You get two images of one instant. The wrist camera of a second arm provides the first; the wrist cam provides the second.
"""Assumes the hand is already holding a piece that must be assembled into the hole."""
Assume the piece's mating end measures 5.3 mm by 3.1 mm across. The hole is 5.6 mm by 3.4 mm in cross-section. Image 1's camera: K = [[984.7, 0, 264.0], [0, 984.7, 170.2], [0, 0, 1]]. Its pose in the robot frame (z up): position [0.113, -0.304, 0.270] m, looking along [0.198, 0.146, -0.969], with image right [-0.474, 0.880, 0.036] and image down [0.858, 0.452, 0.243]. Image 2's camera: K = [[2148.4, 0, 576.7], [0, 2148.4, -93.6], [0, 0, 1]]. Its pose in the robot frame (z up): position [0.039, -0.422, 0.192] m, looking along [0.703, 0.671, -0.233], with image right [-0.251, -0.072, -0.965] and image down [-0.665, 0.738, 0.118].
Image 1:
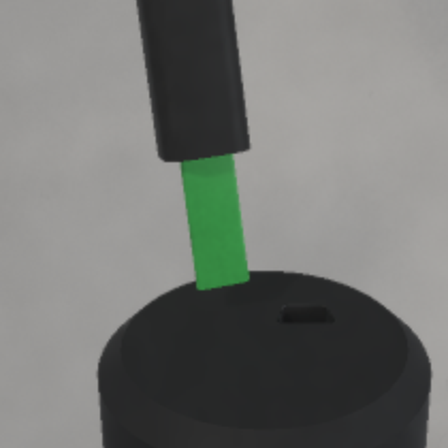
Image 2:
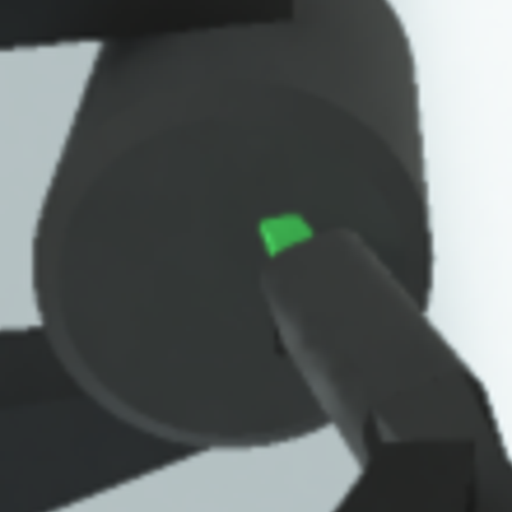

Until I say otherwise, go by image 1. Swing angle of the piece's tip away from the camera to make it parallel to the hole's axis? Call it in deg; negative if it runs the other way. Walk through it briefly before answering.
If it were straight, the piece would be seen about 61° from end-on
It's seen about 74° from end-on
Its tail end leans 74 - 61 = 13° further from the camera, so its tip points nearer to the camera
Answer: 13
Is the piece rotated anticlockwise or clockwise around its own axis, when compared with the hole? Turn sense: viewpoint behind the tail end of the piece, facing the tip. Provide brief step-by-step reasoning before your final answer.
Across its tip, its midline runs from [195, 287] to [246, 277]
Matched to the hole, that would run from [195, 285] to [246, 279]
So it's rolled about 15° anticlockwise
Answer: anticlockwise
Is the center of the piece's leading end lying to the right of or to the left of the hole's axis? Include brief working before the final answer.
Tip at [221, 282], hole at [305, 313]
Gap along the axis ≈ 3.7 mm
Pushed straight in, it lands at [221, 314]
Its miss has a component of 83.4 px to the left
Scale that way ≈ 9.93 px/mm
Offset = 83.4 / 9.93 = 8.4 mm
Answer: left
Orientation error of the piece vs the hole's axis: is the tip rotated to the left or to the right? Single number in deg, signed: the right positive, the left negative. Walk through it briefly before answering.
Tip at [221, 282]
20 mm back along its center line: [194, 81]
If it were straight, that would be at [217, 90]
The difference has a component of 25.5 px to the left
At about 10.7 px/mm, that's 25.5 / 10.7 = 2.4 mm
Its tail end leans asin(2.4 / 20) = 7° that way, so its tip points to the right
Answer: 7
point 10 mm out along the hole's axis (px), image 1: [306, 224]
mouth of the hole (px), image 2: [296, 323]
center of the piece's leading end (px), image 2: [288, 244]
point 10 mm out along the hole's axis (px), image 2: [293, 380]
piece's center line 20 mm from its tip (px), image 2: [342, 320]
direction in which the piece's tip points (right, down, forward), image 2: [-0.32, -0.11, 0.94]
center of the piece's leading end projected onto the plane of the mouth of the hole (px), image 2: [289, 226]
